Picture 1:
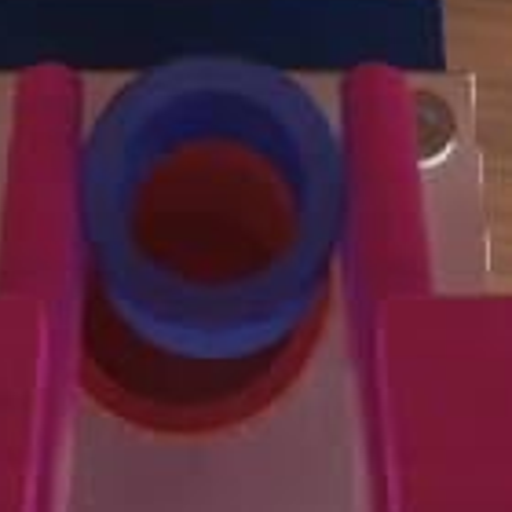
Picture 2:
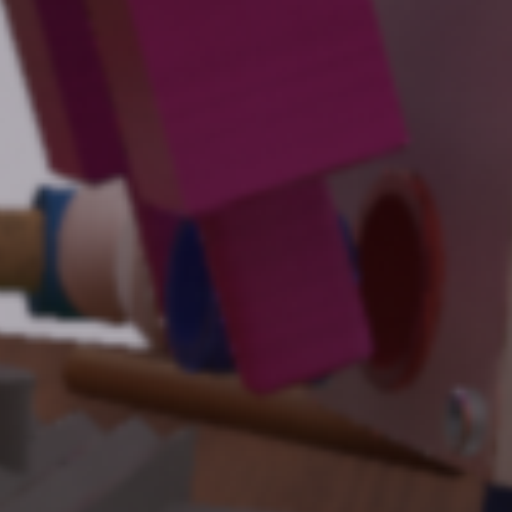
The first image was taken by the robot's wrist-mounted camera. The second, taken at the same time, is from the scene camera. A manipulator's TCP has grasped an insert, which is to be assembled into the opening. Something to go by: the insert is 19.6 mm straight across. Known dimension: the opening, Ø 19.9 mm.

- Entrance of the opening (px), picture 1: [185, 273]
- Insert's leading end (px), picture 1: [212, 226]
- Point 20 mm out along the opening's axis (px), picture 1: [181, 216]
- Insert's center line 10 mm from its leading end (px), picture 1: [212, 200]
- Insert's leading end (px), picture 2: [322, 296]
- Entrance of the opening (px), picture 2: [385, 280]
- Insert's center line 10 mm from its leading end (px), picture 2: [238, 288]
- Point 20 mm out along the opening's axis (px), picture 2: [214, 270]
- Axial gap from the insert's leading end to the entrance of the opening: 6.4 mm
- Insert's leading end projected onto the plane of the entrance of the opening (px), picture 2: [376, 299]
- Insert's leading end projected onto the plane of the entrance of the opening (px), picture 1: [212, 243]
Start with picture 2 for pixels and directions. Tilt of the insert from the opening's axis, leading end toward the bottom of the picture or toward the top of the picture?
Down
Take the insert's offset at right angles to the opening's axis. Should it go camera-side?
Yes.
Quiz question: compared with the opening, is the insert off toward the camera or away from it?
Away from it
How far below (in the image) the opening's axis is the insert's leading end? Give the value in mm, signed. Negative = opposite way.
2.2
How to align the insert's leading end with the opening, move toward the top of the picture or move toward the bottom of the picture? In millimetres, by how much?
2.2 mm up
